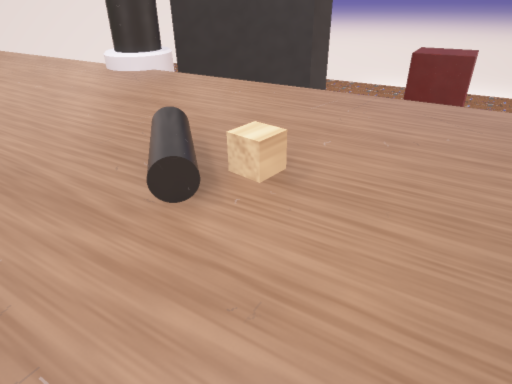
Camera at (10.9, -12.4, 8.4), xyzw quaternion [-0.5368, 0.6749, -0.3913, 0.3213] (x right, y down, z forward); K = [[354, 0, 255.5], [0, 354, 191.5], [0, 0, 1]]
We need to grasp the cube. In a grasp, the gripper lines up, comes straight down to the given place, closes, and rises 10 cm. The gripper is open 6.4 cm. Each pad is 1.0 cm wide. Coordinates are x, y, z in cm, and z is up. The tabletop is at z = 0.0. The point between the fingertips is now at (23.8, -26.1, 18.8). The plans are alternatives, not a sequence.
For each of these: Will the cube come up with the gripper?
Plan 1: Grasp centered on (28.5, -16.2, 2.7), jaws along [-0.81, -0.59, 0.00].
No.
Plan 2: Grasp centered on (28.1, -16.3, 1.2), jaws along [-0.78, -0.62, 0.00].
Yes.
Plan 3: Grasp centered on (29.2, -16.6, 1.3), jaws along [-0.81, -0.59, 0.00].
Yes.
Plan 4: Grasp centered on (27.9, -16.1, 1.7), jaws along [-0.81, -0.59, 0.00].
Yes.
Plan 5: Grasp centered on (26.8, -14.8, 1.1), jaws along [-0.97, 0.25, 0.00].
No.
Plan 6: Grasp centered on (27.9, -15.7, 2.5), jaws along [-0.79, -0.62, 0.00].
No.
